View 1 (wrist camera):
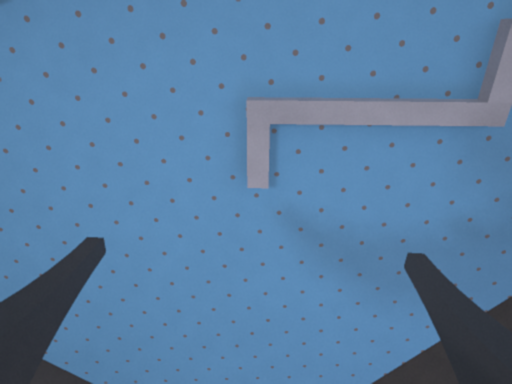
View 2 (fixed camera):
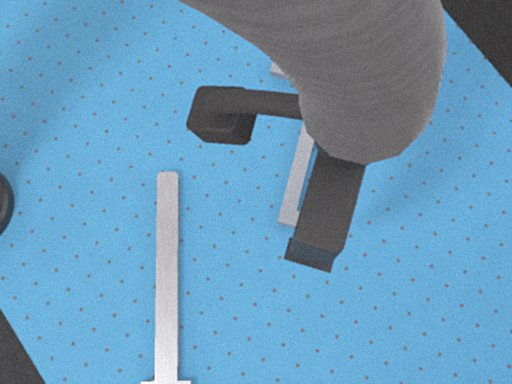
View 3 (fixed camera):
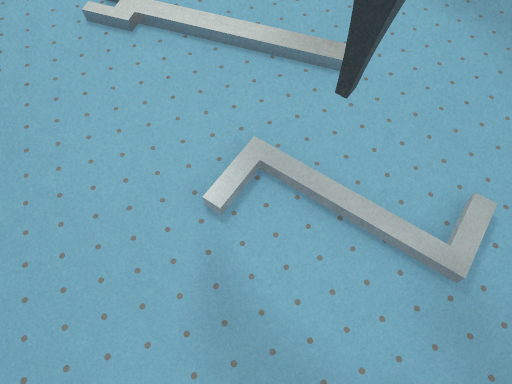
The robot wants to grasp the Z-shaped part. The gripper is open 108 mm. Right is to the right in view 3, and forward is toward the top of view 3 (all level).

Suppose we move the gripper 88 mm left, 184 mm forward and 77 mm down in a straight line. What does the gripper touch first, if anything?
Nothing
